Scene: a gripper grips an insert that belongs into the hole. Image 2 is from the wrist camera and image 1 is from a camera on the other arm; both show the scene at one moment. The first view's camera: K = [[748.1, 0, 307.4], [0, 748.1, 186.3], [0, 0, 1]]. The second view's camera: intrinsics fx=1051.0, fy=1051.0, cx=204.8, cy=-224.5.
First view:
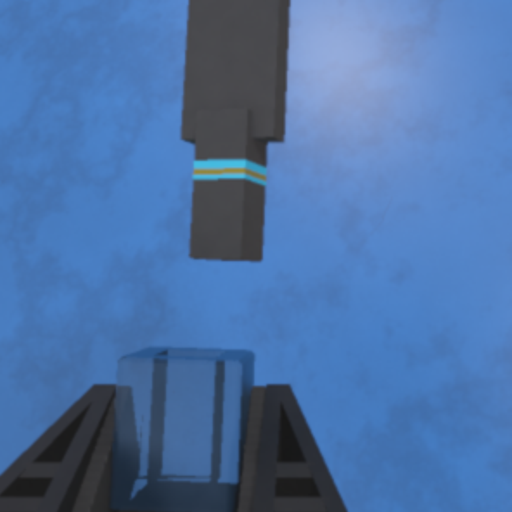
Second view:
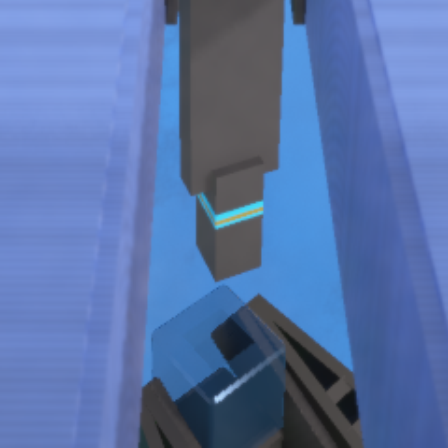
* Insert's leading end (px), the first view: (226, 260)
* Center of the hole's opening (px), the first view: (190, 353)
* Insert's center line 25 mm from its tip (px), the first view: (237, 44)
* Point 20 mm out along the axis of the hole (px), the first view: (199, 170)
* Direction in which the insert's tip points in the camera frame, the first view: [-0.04, 0.99, -0.12]
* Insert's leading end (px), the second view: (228, 256)
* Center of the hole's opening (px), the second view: (218, 338)
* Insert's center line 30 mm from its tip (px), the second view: (231, 61)
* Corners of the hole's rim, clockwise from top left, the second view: (181, 335), (221, 307), (254, 342), (214, 372)
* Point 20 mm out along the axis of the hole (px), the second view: (218, 219)
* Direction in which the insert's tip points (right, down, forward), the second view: [0.00, 0.92, 0.38]
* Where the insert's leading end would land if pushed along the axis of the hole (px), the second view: (227, 315)
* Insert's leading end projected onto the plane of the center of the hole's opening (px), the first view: (222, 352)

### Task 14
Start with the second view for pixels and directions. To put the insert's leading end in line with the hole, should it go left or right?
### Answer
Left

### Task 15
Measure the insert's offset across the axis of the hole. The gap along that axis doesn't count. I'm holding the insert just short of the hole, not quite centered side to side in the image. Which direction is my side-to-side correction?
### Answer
Leftward.

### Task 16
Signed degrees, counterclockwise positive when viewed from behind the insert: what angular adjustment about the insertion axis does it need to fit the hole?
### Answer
+15.9

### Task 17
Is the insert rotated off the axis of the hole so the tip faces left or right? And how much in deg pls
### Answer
Left, 0.3 deg

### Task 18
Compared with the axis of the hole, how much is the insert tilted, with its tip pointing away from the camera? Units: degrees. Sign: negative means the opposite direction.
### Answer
-0.2

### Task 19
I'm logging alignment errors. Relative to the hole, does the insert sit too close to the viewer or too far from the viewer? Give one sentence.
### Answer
It sits too far from the viewer.

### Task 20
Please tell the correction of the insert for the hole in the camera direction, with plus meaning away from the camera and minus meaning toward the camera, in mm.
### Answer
-3 mm

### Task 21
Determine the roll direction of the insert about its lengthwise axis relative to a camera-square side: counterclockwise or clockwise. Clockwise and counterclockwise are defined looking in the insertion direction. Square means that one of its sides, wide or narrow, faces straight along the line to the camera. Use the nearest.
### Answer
Counterclockwise

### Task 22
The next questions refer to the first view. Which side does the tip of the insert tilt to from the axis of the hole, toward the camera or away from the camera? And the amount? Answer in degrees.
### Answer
Away, 0.1 deg

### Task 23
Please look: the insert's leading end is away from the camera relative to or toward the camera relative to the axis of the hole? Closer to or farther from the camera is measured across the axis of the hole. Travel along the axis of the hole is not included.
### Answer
Away

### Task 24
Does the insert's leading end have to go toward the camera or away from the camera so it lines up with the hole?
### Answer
Toward
